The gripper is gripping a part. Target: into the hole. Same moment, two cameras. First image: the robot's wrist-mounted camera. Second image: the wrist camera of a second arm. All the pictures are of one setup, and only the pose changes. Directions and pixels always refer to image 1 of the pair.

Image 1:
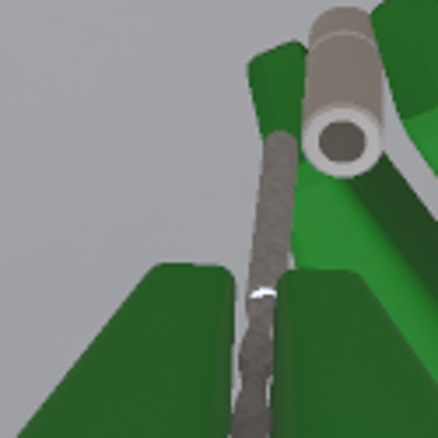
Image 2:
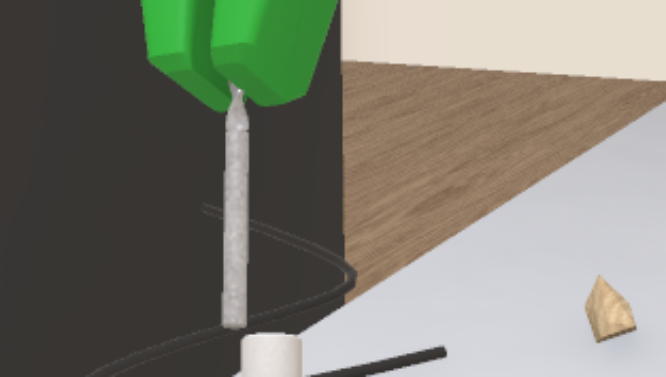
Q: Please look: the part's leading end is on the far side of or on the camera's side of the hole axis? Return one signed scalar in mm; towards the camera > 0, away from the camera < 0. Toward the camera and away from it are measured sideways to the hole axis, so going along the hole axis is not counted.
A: 0
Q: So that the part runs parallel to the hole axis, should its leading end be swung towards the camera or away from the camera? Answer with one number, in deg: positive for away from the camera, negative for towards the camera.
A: 0.0
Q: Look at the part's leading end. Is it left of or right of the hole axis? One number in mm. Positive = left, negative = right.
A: 6

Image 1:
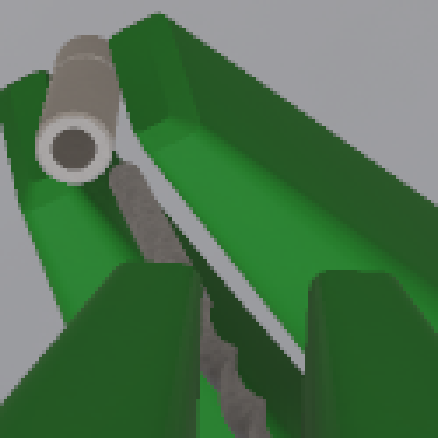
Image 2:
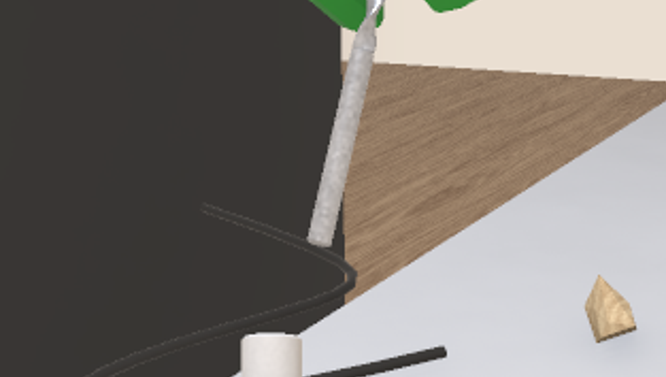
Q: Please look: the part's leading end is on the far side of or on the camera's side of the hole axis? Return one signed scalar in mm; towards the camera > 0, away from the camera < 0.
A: 3
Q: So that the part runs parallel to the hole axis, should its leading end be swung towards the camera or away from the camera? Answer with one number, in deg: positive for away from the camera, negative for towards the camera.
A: -3.2
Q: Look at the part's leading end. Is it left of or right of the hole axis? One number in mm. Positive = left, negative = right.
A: -5

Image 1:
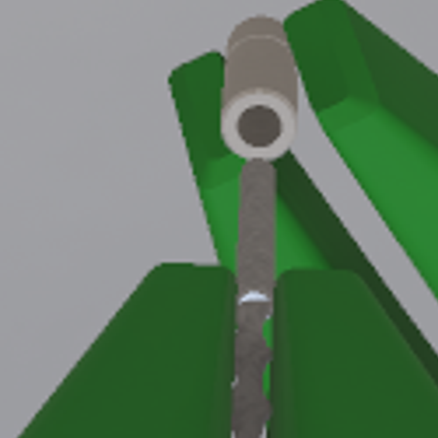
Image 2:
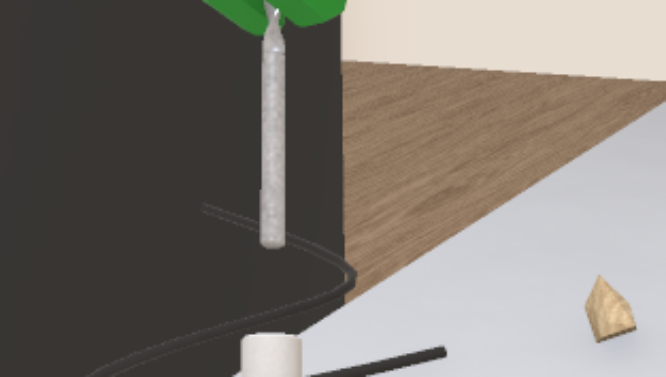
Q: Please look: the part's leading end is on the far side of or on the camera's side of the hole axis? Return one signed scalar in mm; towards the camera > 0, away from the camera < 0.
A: 0
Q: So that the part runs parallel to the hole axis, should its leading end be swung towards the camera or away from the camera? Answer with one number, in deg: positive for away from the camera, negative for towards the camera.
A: 0.0
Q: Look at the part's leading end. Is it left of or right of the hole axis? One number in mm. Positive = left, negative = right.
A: 0

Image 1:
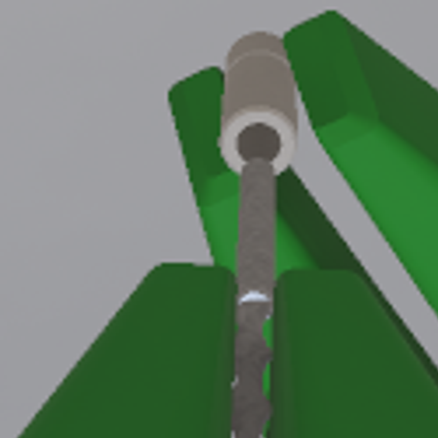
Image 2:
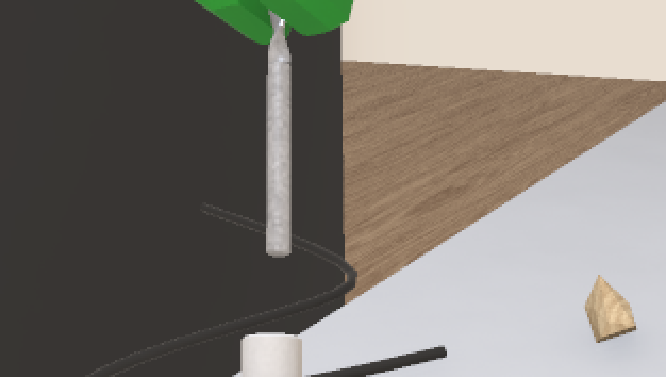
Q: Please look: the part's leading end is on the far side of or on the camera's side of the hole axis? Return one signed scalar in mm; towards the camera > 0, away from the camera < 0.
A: 2
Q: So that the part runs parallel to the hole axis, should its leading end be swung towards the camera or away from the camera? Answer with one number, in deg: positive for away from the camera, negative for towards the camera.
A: 0.0
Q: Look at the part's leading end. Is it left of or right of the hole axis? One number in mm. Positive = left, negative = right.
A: 0

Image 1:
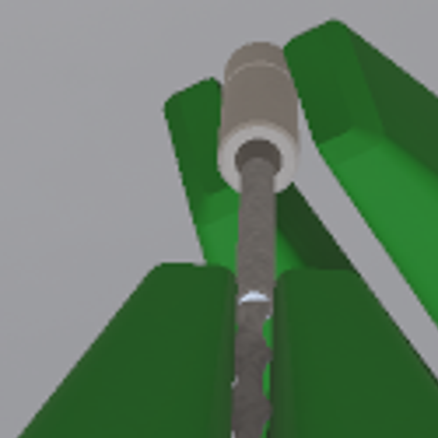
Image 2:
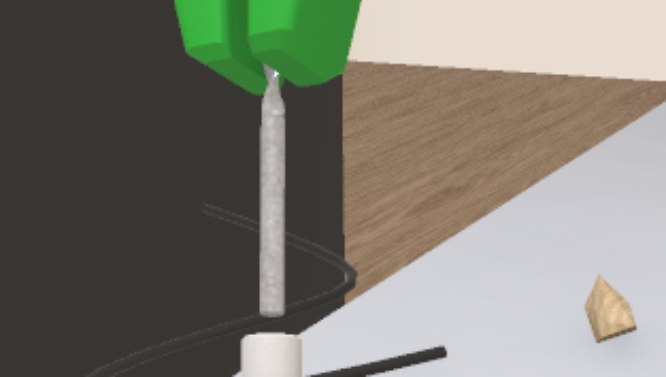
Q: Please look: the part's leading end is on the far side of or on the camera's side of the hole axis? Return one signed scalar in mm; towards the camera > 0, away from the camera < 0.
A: 0
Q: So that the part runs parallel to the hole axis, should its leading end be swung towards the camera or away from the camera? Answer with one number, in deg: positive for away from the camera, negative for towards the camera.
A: 0.0
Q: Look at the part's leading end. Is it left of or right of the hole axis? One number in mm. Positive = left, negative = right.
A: 0
